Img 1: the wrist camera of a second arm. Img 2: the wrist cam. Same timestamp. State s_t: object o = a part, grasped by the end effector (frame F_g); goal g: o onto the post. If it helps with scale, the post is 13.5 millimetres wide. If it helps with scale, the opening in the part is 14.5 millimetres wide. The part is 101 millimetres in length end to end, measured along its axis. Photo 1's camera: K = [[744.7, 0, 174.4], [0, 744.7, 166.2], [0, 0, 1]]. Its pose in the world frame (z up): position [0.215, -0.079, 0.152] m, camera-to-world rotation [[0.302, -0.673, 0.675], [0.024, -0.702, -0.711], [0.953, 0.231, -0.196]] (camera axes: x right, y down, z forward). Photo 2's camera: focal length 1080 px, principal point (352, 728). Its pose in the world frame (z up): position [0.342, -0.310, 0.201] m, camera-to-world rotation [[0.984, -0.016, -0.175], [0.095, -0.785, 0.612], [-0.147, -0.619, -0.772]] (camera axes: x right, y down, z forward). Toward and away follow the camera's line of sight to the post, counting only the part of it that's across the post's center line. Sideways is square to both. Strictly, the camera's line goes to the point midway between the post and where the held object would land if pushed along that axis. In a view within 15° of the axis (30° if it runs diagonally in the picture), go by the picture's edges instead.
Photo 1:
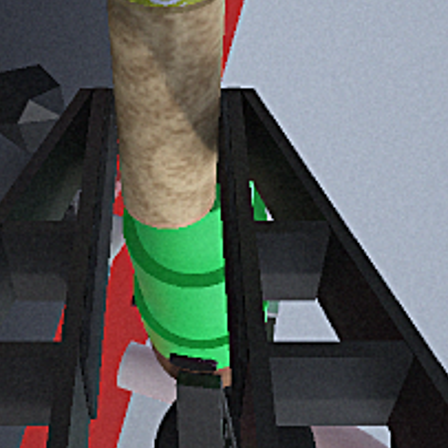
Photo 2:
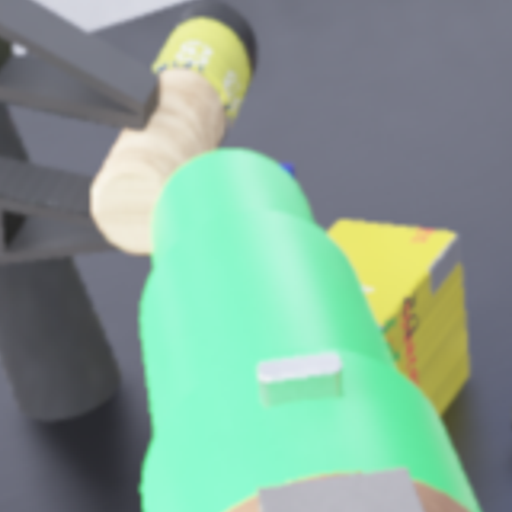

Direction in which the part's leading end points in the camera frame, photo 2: [-0.19, -0.74, 0.64]
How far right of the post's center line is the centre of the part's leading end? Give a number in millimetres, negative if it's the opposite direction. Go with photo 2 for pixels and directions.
+13.0
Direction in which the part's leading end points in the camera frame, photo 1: [-0.07, -0.48, -0.87]
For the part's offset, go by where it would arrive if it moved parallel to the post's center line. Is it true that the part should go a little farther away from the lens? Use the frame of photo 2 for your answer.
Yes
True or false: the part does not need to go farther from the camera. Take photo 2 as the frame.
False
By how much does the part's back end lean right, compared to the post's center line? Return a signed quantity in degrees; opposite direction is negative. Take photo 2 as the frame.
+14.0
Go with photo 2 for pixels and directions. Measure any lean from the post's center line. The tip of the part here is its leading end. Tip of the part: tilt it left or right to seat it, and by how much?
Right by 14.0°
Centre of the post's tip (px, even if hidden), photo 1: (168, 197)
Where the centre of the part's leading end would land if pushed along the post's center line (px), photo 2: (238, 215)
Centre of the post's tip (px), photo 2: (136, 214)
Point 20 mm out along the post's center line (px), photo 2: (102, 284)
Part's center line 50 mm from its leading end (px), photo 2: (285, 437)
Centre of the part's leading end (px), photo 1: (186, 155)
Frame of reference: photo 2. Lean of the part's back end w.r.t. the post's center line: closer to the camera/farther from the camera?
Closer
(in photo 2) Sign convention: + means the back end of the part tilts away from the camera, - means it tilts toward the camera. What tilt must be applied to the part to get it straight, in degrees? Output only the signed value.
+9.3
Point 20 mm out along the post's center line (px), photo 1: (169, 280)
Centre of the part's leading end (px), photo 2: (231, 234)
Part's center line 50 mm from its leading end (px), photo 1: (199, 266)
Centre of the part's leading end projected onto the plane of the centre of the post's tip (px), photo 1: (186, 129)
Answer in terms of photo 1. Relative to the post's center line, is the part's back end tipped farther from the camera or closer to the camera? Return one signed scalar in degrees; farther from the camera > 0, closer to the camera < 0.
+16.3
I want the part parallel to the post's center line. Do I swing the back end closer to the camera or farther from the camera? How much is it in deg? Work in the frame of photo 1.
Closer, 16.3°
